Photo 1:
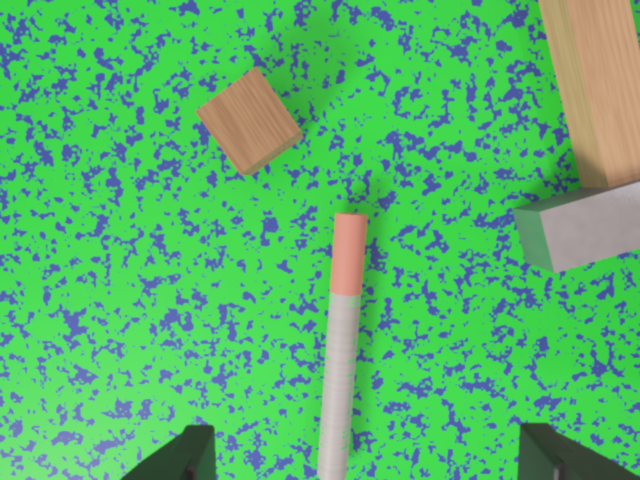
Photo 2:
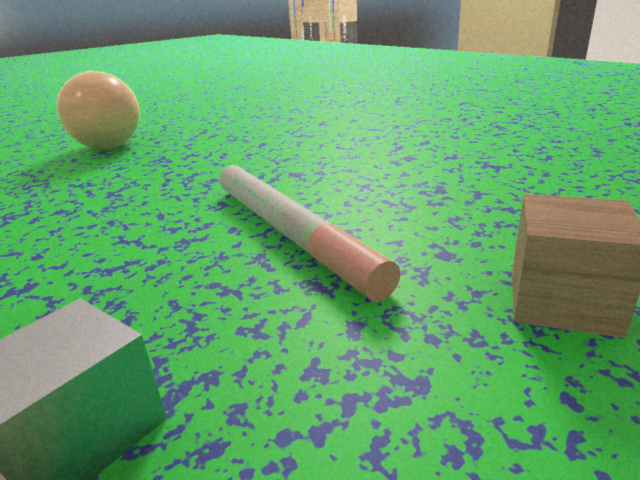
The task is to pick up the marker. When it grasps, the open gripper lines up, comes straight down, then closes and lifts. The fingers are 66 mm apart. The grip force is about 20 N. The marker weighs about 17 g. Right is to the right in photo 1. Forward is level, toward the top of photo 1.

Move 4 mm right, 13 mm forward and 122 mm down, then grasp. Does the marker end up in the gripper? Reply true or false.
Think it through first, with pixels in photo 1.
Open fingertips: (280, 280) and (417, 279)
Their height above the table: 20 mm
Way in: clear.
Between the pads: nothing. They close 4 mm short of it.
Answer: false

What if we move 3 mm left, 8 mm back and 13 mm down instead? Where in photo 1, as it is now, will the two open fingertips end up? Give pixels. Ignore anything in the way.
(218, 457) and (483, 455)

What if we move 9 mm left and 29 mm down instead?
(206, 396) and (440, 394)

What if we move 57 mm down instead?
(253, 357) and (445, 356)

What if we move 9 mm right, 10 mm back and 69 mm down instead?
(283, 372) and (460, 371)
